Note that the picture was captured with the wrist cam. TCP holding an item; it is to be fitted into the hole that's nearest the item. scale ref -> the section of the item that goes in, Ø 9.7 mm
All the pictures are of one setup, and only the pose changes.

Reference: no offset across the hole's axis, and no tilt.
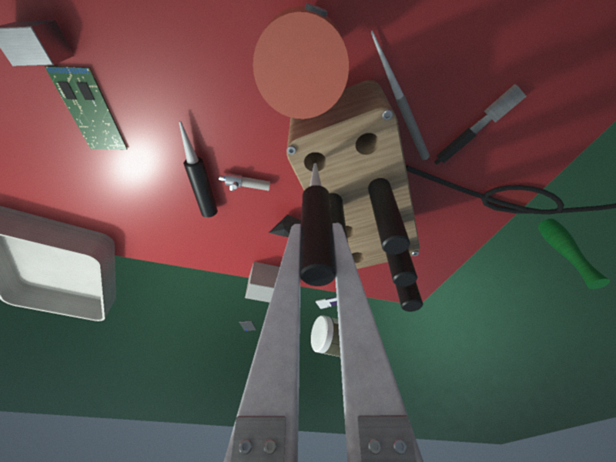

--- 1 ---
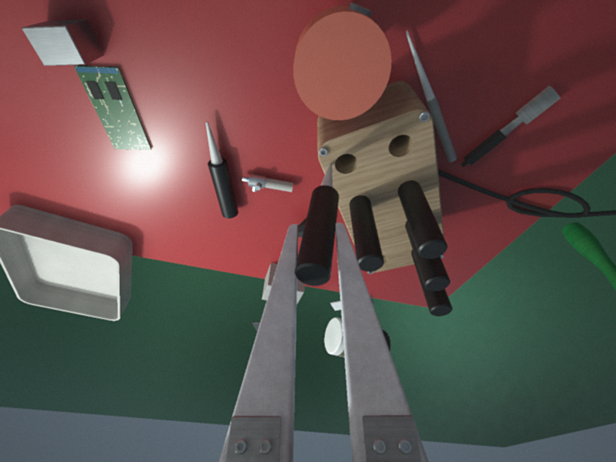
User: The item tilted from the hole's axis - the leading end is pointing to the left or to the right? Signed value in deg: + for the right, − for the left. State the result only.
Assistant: 7

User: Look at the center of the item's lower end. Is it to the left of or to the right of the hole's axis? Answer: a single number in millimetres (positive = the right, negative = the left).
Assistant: -11

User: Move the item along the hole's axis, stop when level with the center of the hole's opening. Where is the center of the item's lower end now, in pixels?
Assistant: (330, 164)

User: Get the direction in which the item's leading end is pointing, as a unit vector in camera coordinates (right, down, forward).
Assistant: [0.14, -0.70, 0.70]

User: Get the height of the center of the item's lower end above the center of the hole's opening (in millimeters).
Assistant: 0 mm

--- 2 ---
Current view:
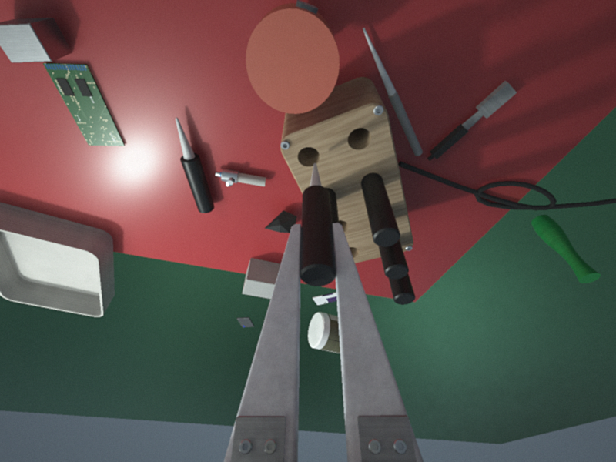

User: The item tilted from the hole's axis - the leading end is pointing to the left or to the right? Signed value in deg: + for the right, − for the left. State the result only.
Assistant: 0

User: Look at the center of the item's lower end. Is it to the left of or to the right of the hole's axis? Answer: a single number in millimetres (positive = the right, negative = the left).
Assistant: 5

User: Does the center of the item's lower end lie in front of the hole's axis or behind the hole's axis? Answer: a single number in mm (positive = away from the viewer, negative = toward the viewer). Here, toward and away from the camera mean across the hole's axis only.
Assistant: 1

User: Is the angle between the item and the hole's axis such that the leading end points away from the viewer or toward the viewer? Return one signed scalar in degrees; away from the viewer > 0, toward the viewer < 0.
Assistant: 0

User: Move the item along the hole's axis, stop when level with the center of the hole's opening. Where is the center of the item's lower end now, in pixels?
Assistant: (315, 157)

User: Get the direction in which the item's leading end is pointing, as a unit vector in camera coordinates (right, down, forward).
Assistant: [0.00, -0.70, 0.71]

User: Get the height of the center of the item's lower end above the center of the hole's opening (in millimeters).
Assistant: 9 mm

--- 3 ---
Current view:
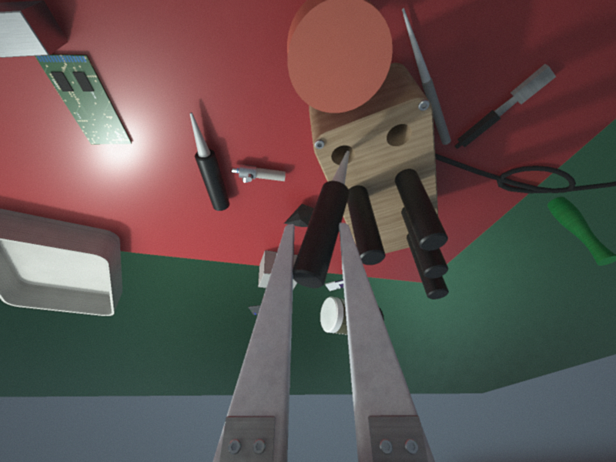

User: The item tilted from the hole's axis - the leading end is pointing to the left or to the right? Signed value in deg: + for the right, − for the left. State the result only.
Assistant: 20

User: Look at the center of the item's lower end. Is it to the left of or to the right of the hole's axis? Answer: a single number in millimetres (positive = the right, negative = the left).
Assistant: 4

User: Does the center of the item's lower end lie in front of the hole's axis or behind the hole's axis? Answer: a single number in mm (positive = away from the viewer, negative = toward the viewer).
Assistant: -2

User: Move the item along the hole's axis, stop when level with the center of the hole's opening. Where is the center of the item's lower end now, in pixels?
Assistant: (347, 151)

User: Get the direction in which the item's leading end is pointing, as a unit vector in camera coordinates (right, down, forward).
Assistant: [0.28, -0.79, 0.55]

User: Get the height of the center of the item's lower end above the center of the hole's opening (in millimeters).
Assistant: 1 mm

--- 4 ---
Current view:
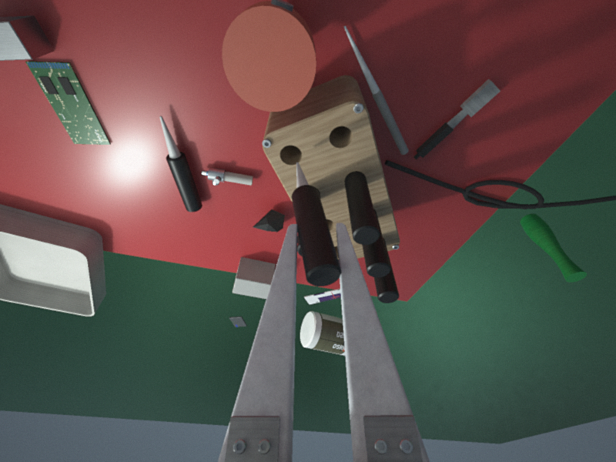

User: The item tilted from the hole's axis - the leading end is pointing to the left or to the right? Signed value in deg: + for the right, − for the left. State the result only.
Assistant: -9

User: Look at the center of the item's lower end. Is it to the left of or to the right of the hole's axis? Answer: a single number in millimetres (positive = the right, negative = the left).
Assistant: 5

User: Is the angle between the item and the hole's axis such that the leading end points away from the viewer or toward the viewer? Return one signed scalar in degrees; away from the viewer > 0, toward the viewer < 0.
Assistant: 0

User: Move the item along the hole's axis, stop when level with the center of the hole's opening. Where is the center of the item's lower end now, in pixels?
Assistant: (298, 156)

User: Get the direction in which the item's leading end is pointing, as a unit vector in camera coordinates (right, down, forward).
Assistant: [-0.15, -0.71, 0.69]

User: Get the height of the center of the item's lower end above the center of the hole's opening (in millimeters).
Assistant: 10 mm

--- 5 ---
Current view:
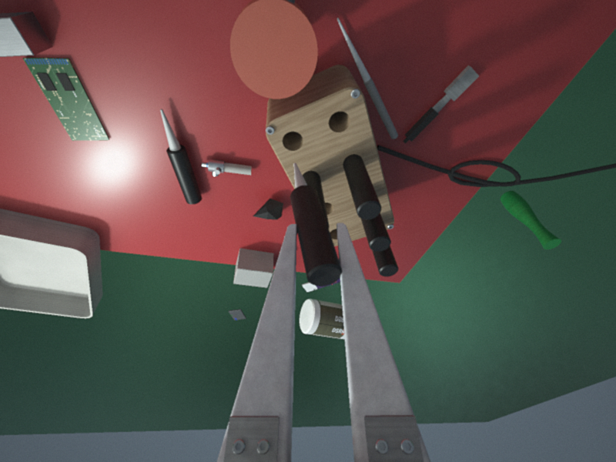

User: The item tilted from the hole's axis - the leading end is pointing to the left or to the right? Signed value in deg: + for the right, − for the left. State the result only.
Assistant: -6

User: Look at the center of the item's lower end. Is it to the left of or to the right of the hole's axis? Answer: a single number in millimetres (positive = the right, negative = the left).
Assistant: 0

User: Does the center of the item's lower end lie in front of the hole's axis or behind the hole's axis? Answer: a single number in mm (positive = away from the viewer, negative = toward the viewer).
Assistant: 2

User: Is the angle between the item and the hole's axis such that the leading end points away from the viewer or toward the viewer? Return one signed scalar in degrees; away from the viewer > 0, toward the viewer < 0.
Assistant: -1

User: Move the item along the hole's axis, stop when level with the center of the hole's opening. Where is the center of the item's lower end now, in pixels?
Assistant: (293, 143)

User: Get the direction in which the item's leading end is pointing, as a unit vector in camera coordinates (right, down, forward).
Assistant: [-0.17, -0.70, 0.69]

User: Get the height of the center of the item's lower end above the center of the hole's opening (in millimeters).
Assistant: 30 mm

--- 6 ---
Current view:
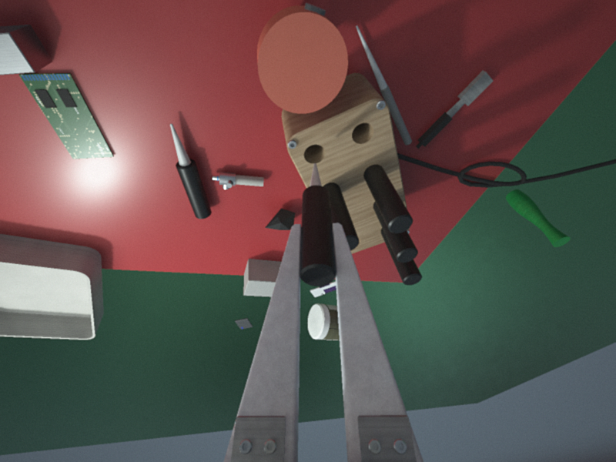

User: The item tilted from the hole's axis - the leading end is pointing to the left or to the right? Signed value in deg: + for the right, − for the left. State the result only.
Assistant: 8

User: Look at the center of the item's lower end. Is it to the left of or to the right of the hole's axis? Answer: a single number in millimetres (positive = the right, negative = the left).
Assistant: -2

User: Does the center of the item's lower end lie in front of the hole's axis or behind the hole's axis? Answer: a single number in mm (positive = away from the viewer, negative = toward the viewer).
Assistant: -2

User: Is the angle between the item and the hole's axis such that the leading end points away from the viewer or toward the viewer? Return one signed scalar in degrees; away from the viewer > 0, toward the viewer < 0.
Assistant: 3

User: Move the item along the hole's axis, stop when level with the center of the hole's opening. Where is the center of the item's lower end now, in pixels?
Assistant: (311, 153)

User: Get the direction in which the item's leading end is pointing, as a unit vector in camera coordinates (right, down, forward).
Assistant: [0.00, -0.70, 0.71]

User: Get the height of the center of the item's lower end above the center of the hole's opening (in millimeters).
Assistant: 15 mm

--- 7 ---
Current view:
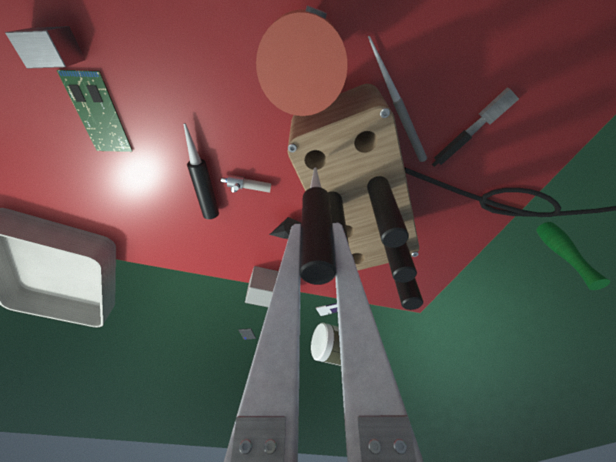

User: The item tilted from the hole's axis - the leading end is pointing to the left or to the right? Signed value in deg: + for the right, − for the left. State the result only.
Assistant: 0

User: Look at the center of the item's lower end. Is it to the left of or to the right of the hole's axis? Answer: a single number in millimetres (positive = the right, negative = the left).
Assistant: 0

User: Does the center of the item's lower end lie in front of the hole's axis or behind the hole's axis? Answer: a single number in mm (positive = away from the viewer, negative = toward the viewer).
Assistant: 2

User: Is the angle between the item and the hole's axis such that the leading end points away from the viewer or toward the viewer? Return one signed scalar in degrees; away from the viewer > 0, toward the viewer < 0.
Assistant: 0

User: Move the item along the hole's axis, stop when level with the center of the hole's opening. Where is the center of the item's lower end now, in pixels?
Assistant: (315, 162)

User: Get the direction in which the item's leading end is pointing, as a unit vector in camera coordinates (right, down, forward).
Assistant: [0.01, -0.66, 0.75]

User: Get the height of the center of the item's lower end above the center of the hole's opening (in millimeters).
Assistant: 9 mm
